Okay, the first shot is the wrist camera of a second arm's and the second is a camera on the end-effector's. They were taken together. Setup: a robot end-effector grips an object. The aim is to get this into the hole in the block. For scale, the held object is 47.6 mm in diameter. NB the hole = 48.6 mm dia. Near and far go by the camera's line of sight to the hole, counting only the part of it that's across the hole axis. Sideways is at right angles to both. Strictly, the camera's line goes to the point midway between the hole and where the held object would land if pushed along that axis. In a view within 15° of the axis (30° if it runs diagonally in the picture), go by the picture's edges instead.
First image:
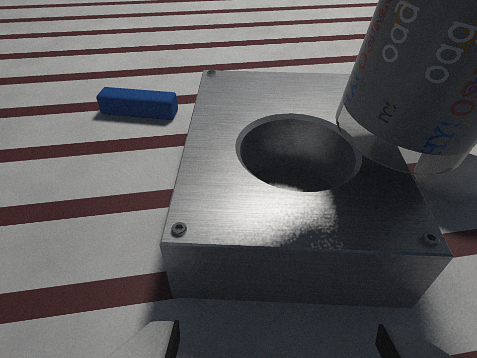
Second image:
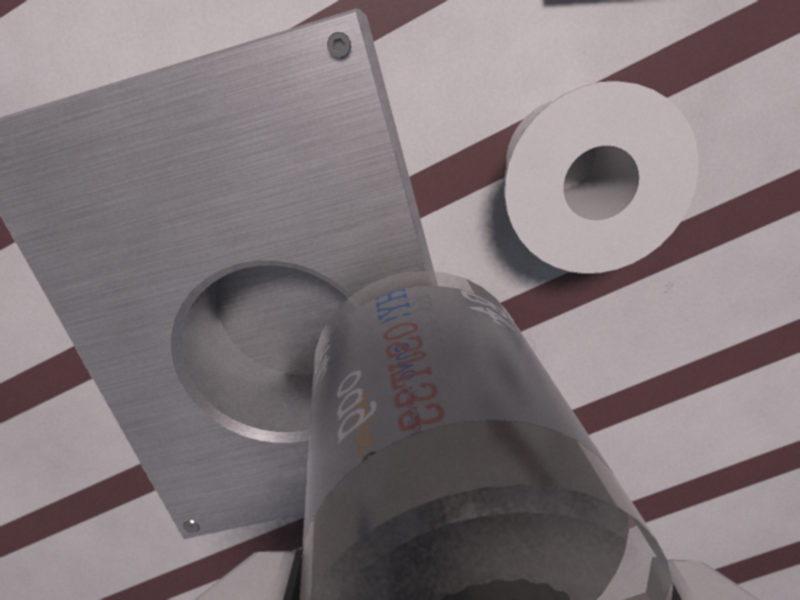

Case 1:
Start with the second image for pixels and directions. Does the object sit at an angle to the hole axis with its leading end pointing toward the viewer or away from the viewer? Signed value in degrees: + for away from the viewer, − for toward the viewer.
1
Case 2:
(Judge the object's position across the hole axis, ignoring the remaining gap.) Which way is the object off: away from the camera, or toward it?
toward
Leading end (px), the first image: [395, 134]
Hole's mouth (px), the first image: [297, 147]
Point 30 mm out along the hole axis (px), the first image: [309, 81]
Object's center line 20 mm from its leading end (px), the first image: [421, 88]
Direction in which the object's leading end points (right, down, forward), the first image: [-0.11, 0.70, 0.70]
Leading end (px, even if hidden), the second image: [417, 363]
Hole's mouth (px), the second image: [275, 358]
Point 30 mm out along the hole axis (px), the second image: [247, 430]
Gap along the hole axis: 11.2 mm
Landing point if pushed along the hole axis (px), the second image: [416, 340]
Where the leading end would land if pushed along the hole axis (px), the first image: [385, 157]
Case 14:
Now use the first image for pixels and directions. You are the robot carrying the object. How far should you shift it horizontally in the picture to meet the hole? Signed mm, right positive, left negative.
-34.9 mm
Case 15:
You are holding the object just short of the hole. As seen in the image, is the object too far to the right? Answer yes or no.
Yes
